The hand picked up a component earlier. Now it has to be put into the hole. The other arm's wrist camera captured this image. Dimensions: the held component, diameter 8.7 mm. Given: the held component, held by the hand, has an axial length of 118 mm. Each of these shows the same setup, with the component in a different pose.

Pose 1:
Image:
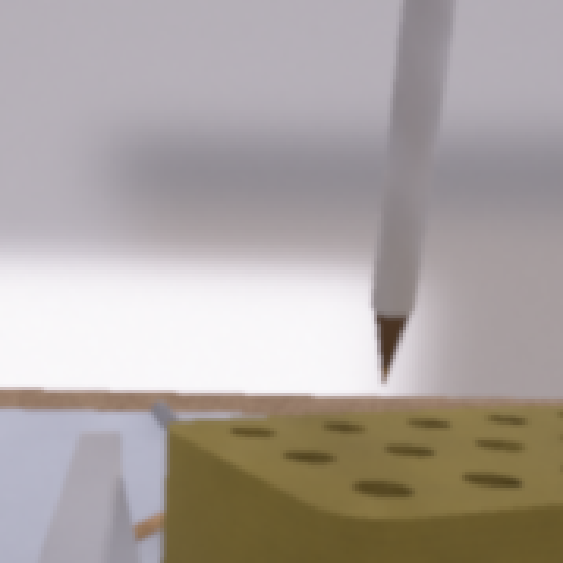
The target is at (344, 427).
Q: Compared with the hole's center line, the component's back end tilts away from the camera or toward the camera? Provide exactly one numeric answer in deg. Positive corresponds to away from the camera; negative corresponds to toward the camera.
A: -22
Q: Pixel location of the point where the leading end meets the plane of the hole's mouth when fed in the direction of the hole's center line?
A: (379, 431)
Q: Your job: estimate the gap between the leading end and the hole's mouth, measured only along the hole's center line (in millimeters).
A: 10.1

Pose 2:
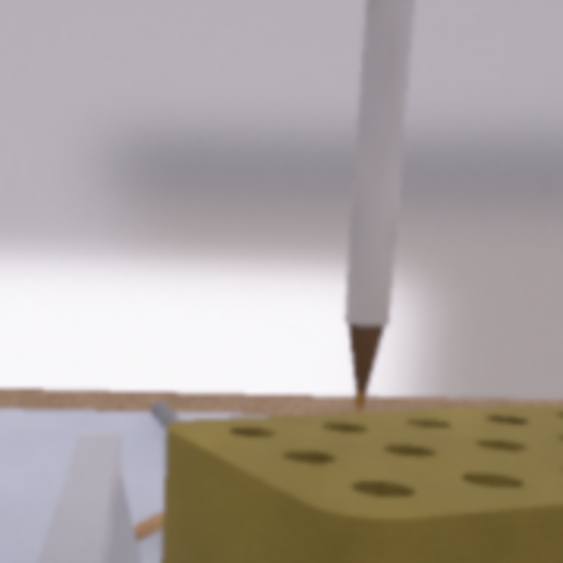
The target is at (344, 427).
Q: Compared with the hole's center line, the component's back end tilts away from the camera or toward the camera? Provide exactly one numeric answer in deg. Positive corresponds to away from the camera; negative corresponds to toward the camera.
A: -1
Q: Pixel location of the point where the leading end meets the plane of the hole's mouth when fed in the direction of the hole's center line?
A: (357, 441)
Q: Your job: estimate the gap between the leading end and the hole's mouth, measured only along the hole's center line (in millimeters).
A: 5.9

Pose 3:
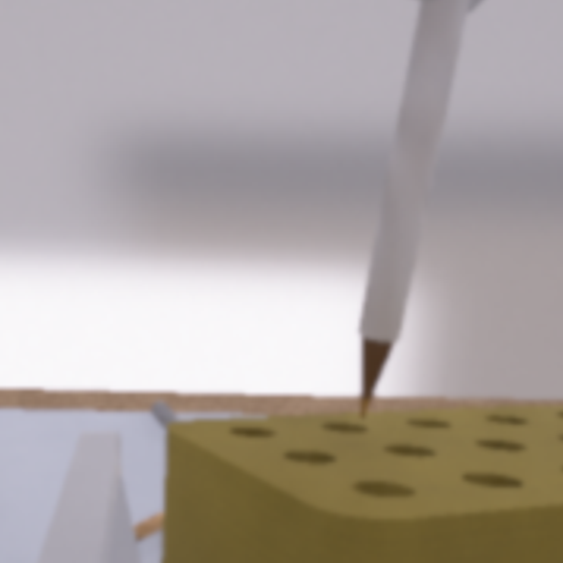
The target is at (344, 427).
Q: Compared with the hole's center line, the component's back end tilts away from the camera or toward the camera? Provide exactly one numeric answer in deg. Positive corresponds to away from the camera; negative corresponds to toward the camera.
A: -5
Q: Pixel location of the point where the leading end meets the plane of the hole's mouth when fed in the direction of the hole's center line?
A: (360, 430)
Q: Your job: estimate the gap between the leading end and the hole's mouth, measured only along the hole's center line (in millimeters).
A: 2.7

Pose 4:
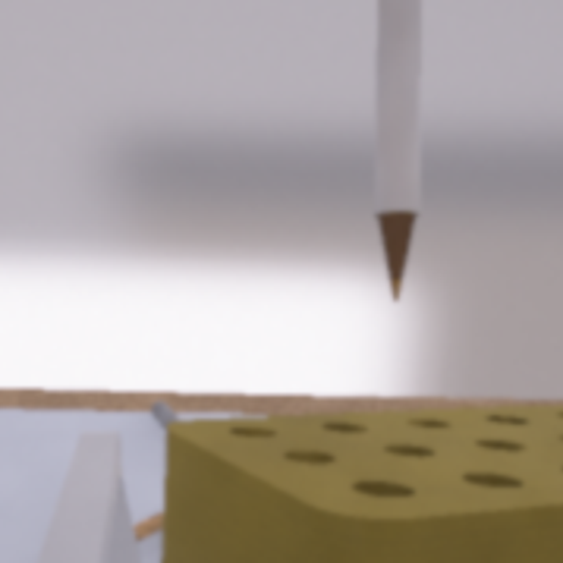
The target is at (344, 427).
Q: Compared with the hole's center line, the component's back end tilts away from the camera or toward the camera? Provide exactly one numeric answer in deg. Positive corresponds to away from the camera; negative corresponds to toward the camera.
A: +10
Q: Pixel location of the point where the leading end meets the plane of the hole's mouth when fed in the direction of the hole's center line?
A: (385, 434)
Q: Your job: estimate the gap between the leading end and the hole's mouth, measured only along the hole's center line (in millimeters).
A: 27.3

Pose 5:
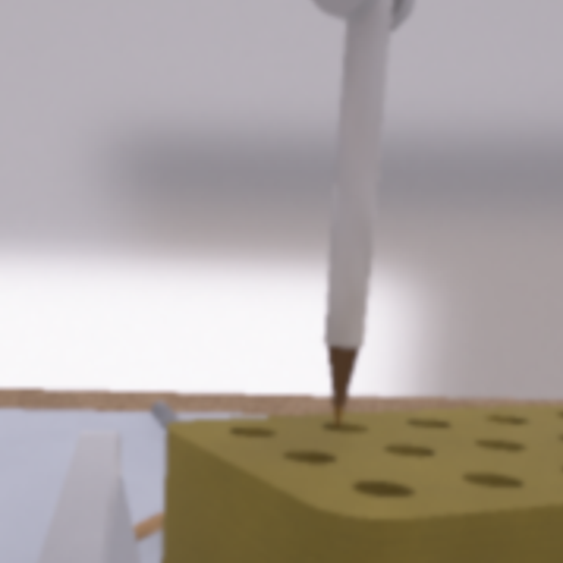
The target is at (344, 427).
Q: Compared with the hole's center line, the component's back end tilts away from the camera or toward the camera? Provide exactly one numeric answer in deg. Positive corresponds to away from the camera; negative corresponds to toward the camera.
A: 0
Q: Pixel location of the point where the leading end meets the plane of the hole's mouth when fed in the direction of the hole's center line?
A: (337, 426)
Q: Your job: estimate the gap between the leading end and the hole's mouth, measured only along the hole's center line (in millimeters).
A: 0.2
